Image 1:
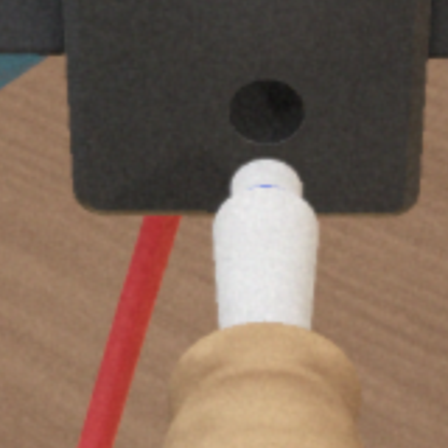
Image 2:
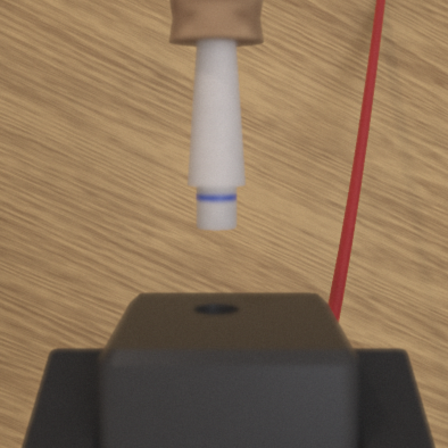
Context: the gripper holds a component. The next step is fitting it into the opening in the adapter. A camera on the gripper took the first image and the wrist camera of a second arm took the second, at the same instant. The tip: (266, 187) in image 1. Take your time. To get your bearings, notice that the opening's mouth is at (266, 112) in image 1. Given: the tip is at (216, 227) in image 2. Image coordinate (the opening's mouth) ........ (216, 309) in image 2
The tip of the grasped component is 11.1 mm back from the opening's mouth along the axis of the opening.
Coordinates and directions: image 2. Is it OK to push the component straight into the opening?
Yes. It's lined up and straight, so push it straight in.
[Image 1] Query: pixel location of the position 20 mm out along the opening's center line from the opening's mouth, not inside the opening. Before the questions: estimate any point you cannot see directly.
(265, 255)
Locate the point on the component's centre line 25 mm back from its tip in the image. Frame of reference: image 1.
(264, 400)
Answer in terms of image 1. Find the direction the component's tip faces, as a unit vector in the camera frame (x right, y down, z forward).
[-0.03, -0.51, 0.86]
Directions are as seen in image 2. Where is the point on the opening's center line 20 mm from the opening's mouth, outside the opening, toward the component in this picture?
(216, 161)
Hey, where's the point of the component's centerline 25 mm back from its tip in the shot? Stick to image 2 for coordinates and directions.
(216, 40)
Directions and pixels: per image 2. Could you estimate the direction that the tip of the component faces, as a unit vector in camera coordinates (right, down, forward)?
[0.00, 1.00, 0.04]
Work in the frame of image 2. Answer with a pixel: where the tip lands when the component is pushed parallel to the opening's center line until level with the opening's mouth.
(216, 309)
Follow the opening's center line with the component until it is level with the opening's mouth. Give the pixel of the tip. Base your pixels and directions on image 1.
(266, 112)
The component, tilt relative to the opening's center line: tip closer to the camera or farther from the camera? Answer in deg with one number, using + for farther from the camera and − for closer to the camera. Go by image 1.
0
